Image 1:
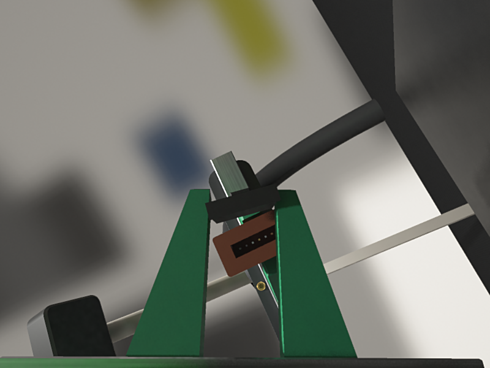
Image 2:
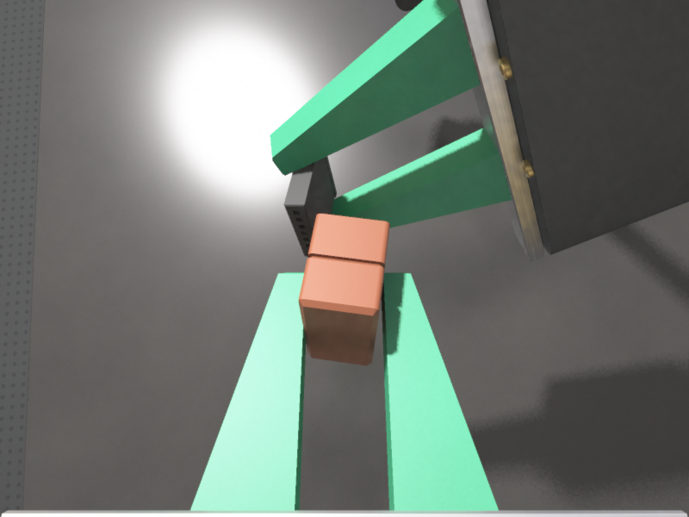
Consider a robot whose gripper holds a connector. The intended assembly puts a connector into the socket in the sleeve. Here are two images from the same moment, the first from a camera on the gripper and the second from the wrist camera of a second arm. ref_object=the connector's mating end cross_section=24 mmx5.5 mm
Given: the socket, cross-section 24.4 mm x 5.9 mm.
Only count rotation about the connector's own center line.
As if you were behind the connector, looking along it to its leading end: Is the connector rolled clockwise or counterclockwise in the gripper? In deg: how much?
Counterclockwise, 16°
